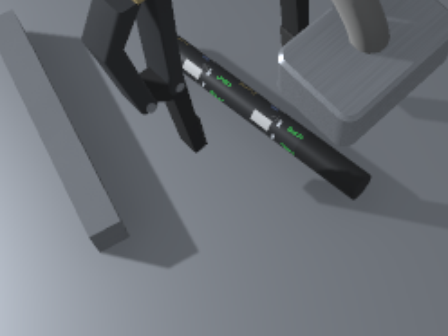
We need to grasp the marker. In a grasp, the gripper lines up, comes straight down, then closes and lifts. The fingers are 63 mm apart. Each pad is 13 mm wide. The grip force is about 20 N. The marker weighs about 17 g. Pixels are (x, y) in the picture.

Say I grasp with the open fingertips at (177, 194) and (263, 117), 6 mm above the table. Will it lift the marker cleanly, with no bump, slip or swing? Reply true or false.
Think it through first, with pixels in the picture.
Way in: a finger hits the marker at (271, 114).
Answer: false
